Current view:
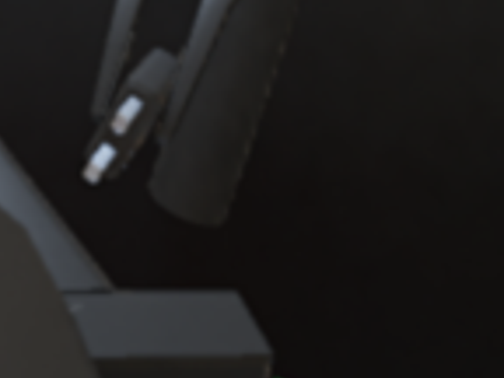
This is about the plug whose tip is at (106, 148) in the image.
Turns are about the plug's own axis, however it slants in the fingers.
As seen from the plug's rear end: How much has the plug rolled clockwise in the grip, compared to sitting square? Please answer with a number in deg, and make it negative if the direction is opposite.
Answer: -18
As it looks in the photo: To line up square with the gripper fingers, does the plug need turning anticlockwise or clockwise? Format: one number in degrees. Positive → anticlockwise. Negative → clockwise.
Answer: 18
